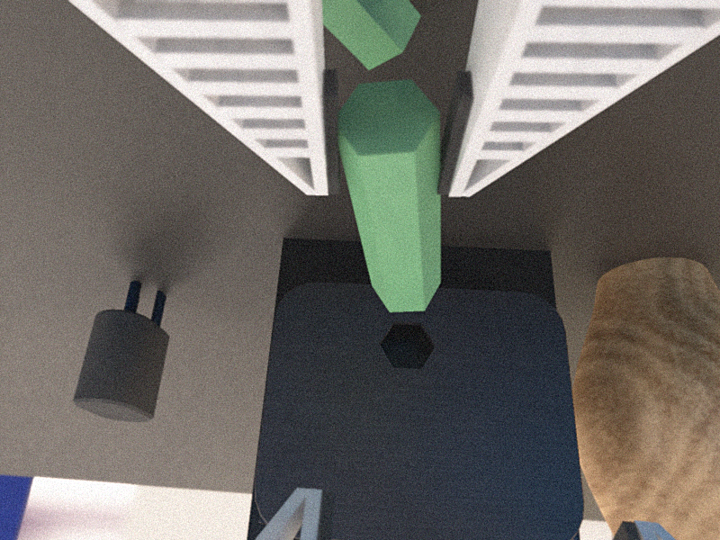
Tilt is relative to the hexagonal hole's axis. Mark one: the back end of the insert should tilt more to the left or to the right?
right

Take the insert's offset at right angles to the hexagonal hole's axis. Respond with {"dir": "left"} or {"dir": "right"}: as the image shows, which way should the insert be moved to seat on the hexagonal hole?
{"dir": "right"}

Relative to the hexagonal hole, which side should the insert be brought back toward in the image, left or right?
Right

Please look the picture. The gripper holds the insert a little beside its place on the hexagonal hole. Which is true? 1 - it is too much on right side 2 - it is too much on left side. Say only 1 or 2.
2

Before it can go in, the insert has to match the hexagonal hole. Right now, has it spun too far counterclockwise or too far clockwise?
counterclockwise

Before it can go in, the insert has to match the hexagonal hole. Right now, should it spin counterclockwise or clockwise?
clockwise

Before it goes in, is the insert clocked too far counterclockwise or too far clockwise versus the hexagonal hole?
counterclockwise
